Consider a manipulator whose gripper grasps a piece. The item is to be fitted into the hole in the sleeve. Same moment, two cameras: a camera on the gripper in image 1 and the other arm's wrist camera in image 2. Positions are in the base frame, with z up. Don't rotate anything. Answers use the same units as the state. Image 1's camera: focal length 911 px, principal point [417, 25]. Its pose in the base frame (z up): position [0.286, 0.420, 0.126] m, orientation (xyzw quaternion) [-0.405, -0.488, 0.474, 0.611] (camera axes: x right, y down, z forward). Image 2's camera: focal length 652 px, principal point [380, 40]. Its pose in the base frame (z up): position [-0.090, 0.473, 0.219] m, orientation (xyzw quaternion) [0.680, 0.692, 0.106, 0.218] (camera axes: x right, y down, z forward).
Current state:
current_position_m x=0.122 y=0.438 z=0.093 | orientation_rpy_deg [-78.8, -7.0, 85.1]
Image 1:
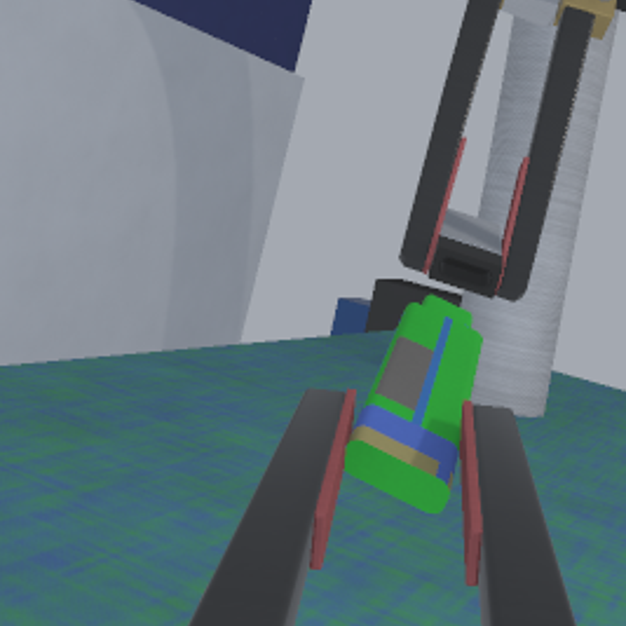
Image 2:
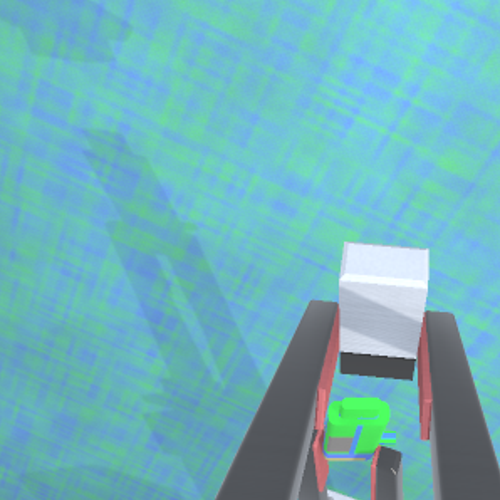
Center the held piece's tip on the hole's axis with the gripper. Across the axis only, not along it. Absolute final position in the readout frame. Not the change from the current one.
x=0.122 y=0.441 z=0.093
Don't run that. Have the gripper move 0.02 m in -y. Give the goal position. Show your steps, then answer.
Now at x=0.122 y=0.438 z=0.093
Move by x=0.000 y=-0.020 z=0.000
x: 0.122 + 0.000 = 0.122
y: 0.438 - 0.020 = 0.418
z: 0.093 + 0.000 = 0.093
So: x=0.122 y=0.418 z=0.093
